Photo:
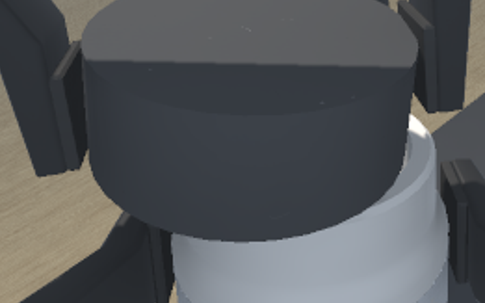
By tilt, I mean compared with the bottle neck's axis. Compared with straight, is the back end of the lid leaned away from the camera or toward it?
Toward the camera
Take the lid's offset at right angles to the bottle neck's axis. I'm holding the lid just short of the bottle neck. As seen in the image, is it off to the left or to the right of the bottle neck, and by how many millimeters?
To the left, 9 mm
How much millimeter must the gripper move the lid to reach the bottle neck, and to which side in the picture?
9 mm to the right
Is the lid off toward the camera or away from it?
toward
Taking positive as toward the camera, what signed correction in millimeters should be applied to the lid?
-2 mm
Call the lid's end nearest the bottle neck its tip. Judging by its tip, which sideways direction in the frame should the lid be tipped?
Right
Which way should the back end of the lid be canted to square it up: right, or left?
It should be canted left.
